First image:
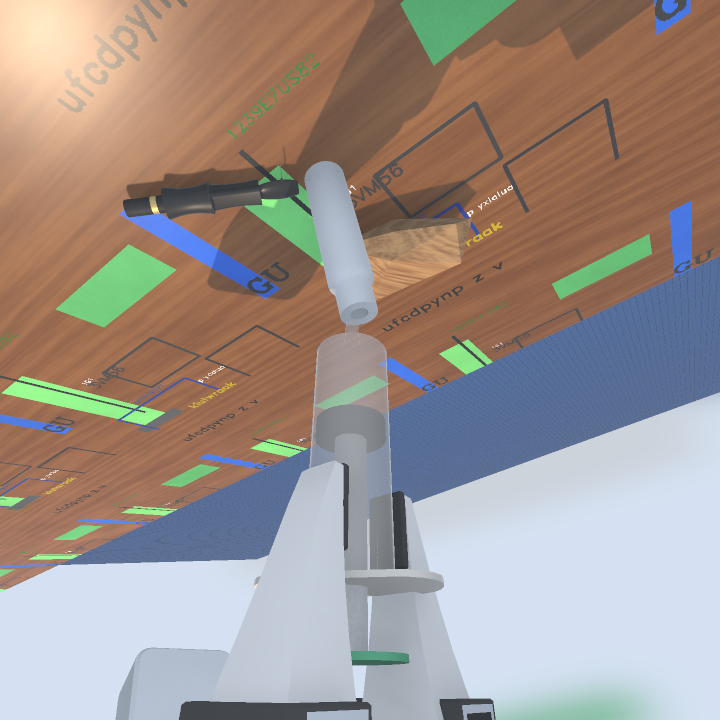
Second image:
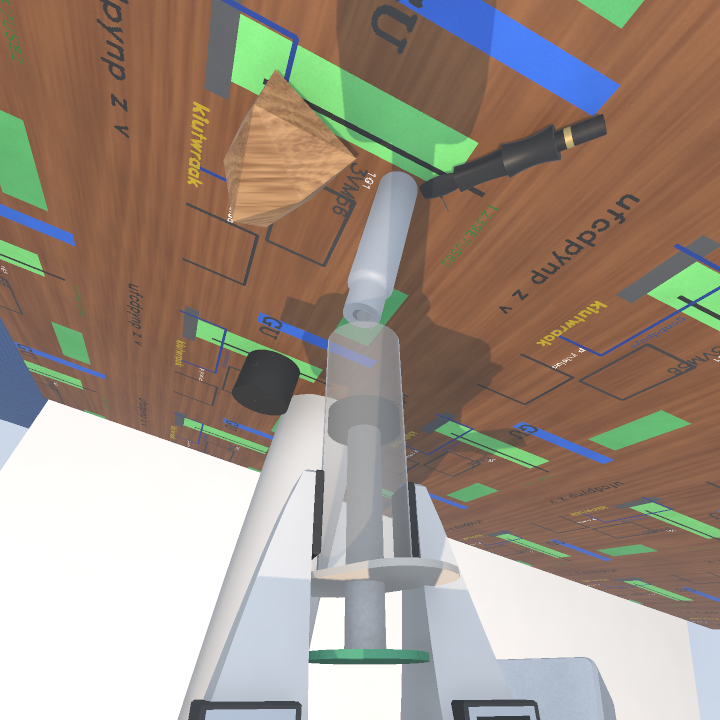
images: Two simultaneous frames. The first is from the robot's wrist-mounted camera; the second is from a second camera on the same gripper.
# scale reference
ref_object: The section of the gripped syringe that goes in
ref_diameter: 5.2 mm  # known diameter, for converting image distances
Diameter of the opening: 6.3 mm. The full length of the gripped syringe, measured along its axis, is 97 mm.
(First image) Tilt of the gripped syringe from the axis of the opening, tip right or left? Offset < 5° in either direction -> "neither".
right
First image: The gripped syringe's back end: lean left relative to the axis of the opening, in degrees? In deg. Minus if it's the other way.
11
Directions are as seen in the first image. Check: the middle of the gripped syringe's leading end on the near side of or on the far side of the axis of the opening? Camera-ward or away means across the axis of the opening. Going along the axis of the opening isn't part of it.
far side
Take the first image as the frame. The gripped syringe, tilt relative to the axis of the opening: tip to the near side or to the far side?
far side
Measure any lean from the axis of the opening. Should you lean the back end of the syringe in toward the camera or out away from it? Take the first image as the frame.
away
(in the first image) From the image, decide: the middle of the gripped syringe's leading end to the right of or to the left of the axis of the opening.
left
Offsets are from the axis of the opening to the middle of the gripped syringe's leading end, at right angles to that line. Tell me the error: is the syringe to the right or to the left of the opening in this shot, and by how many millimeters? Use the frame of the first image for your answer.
To the left, 3.3 millimeters
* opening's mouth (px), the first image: (359, 313)
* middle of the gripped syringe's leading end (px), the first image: (352, 324)
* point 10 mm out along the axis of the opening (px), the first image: (365, 338)
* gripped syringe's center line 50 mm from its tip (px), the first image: (350, 462)
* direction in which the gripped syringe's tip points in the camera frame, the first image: [0.00, -0.81, 0.58]
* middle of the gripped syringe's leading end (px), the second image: (363, 314)
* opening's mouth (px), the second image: (361, 315)
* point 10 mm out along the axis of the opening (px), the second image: (354, 338)
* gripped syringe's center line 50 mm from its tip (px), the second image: (364, 454)
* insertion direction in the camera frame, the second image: [0.22, -0.81, 0.53]
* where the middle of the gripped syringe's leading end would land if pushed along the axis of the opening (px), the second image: (364, 309)
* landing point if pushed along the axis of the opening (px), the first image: (350, 319)
